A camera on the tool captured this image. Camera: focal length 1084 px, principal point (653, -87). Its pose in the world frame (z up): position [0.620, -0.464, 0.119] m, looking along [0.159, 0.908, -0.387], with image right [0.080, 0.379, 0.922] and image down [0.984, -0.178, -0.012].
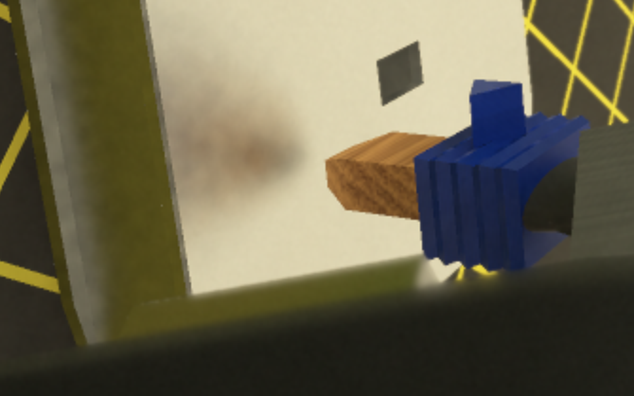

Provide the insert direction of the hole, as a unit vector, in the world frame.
[0.00, 0.00, -1.00]

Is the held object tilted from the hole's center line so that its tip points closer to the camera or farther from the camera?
farther

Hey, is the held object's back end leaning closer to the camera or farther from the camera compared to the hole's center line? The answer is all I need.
closer

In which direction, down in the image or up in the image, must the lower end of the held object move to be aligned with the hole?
up

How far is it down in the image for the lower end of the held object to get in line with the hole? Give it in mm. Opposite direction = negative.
-13.2

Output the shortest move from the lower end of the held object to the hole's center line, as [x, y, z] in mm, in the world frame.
[-5.7, 20.8, 0.0]

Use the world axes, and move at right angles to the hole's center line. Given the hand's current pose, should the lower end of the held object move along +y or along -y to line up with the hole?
+y

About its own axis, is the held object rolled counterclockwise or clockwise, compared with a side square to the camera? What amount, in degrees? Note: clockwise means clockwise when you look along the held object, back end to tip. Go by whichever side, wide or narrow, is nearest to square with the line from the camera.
counterclockwise, 24.9 deg

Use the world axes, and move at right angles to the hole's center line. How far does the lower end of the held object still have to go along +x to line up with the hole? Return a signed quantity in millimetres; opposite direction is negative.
-5.7

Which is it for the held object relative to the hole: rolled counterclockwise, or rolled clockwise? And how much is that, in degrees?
clockwise, 1.8 deg

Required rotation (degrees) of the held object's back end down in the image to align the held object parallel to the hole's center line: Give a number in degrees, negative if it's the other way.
-1.0

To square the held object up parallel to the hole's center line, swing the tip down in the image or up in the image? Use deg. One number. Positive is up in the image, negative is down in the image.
-1.0

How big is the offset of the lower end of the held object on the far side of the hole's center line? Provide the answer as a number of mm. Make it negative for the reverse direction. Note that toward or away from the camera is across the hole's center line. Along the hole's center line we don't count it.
-17.0

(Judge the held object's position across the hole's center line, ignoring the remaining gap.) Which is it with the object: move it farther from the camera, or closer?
Move it farther from the camera, 17.0 mm.
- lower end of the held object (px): (341, 165)
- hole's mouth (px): (400, 72)
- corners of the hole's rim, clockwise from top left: (376, 60), (418, 40), (423, 83), (382, 106)
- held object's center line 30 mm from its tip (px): (539, 190)
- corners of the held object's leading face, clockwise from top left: (324, 160), (353, 145), (356, 171), (327, 187)
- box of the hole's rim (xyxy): [376, 40, 423, 106]
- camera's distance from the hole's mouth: 16.7 cm
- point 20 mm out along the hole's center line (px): (518, 78)
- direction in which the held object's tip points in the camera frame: [-0.90, 0.00, 0.43]
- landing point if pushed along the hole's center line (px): (312, 163)
